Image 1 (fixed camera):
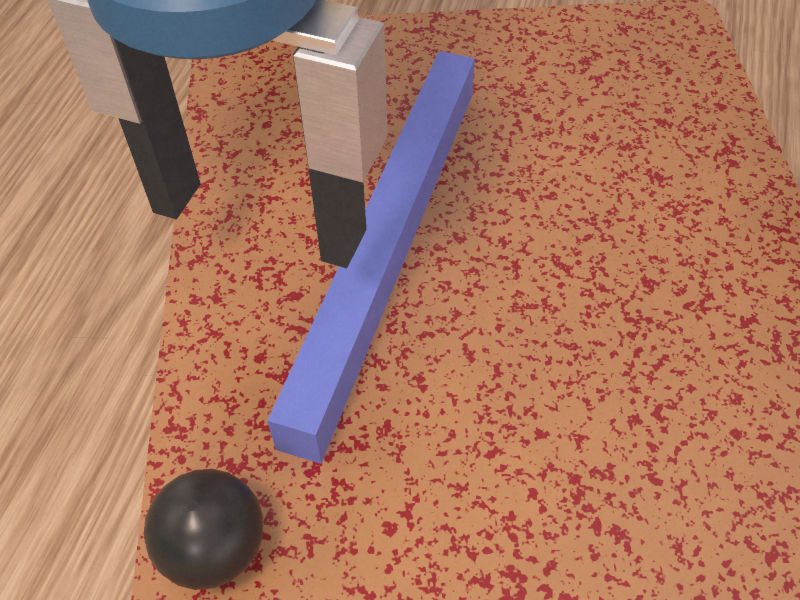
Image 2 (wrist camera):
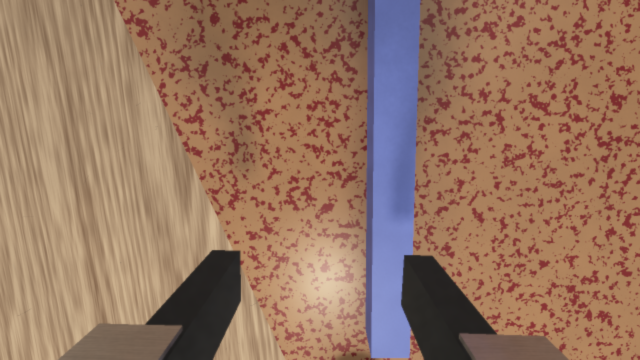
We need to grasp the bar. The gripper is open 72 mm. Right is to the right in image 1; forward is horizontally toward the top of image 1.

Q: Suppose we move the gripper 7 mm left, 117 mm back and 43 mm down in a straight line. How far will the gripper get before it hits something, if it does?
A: All the way
